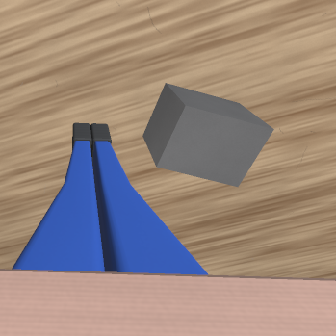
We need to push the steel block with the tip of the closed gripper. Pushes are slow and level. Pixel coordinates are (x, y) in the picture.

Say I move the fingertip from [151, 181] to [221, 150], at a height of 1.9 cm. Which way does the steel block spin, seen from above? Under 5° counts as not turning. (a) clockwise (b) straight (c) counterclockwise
c
